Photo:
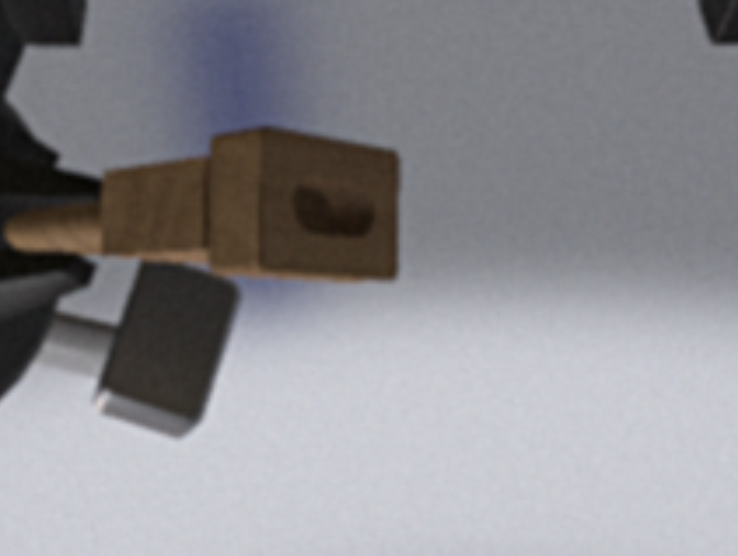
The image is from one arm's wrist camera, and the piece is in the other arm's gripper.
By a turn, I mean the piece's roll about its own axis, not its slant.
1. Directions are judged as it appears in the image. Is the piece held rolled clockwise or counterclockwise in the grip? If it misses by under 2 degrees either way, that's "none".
counterclockwise

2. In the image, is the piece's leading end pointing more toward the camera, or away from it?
toward

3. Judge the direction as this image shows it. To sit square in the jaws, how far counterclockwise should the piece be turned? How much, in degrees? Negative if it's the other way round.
-22
